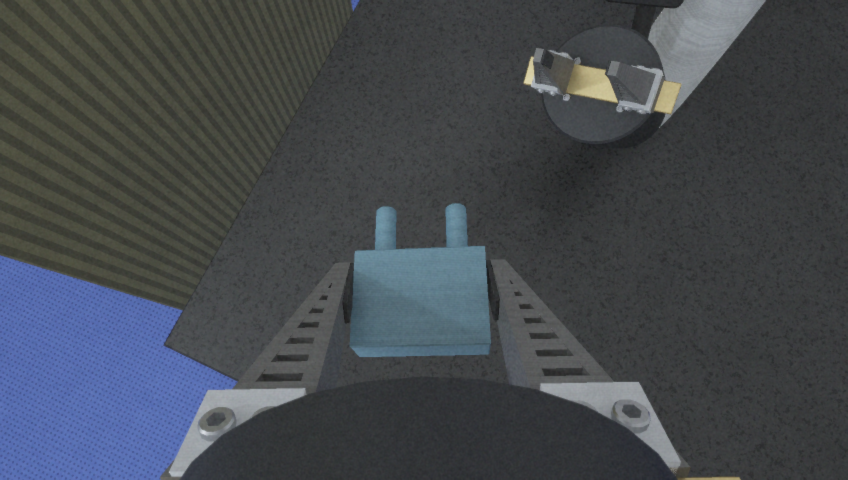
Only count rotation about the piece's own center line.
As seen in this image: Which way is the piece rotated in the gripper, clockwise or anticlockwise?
Anticlockwise
